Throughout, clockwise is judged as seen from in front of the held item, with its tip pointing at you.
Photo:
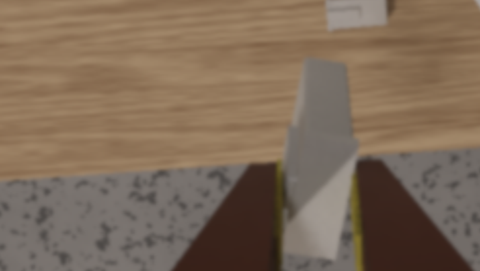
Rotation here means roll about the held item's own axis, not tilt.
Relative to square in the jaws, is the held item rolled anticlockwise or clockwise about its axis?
anticlockwise
